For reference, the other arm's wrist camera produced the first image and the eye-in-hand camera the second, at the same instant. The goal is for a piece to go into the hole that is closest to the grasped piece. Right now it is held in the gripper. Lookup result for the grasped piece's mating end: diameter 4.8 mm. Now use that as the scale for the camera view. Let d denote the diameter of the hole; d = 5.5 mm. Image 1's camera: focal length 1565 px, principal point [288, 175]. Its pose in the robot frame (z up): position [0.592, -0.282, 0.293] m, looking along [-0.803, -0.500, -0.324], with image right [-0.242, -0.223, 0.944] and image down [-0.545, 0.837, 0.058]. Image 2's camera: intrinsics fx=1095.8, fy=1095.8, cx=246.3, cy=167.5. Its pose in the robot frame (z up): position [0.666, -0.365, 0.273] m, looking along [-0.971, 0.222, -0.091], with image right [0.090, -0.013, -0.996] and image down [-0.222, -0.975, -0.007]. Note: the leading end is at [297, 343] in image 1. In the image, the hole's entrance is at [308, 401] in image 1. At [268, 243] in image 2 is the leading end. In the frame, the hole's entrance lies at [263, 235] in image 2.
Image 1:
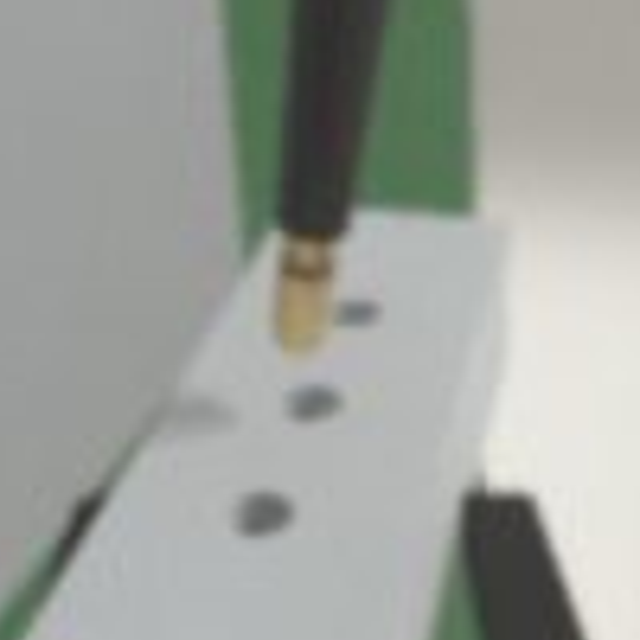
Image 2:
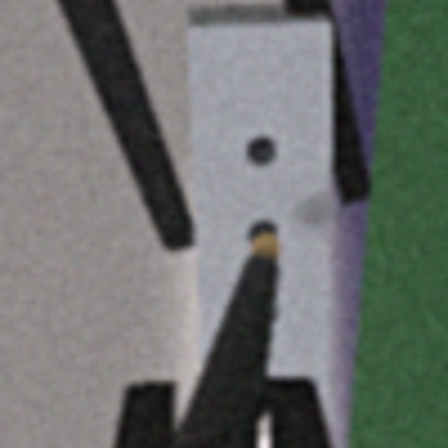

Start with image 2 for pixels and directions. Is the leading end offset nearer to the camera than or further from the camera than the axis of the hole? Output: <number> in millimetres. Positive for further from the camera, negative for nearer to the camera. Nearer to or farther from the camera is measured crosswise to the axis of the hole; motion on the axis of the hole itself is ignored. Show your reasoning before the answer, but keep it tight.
Image 2: leading end at [268, 243], hole at [263, 235]
Image 1: leading end at [297, 343], hole at [308, 401]
Let g be the gap along the axis, d the offset away from image 2's camera, and s the offset to the right in image 2
s ≈ 0.6 mm
In image 2 it looks 1.5 mm out along the axis: 0.4 g + 0.92 d = 1.5
In image 1 it looks 4.9 mm out along the axis: 0.84 g + 0.54 d + 0.09 s = 4.9
Solving: g = 6.6 mm, d = -1.2 mm
Answer: -1.2
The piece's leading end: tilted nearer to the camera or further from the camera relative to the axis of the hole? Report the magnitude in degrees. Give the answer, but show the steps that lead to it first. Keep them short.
Leading end at [268, 243]
50 mm back along its center line: [230, 393]
If it were straight, that would be at [290, 397]
The difference has a component of 10.3 px nearer to the camera
At about 6.7 px/mm, that's 10.3 / 6.7 = 1.5 mm
Its rear end leans asin(1.5 / 50) = 2° that way, so its leading end points further from the camera
Answer: further, 2°
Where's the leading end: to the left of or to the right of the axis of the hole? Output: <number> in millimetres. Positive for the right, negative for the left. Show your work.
Leading end at [268, 243], hole at [263, 235]
Gap along the axis ≈ 6.6 mm
Pushed straight in, it lands at [266, 228]
Its miss has a component of 3.1 px to the right
Scale that way ≈ 5.6 px/mm
Offset = 3.1 / 5.6 = 0.6 mm
Answer: +0.6
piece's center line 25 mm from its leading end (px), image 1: [332, 70]
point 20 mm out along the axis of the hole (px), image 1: [299, 191]
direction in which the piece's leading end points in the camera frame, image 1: [-0.10, 0.88, 0.47]
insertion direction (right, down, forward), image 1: [0.04, 0.91, 0.42]
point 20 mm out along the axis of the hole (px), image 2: [270, 283]
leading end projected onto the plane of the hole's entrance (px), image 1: [300, 409]
